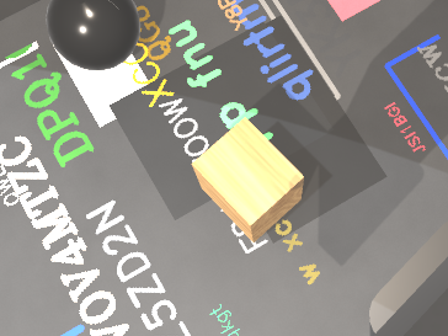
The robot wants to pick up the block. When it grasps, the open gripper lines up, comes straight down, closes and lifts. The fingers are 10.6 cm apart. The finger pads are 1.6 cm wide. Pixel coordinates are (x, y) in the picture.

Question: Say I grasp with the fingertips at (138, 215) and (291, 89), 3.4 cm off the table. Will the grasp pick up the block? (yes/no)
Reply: yes
